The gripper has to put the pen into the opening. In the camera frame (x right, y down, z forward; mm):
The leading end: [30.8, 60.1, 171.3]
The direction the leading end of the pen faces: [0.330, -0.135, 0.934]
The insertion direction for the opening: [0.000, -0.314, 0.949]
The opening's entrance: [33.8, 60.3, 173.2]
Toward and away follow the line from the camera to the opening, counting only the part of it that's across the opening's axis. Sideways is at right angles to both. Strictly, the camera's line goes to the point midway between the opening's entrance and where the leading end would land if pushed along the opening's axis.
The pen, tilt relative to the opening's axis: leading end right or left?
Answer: right
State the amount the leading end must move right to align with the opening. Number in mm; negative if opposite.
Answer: +2.7
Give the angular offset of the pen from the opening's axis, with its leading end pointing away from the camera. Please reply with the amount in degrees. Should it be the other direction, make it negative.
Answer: +15
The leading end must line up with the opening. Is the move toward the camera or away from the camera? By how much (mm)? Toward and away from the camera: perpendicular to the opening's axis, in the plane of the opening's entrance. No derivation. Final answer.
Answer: away, 1.5 mm
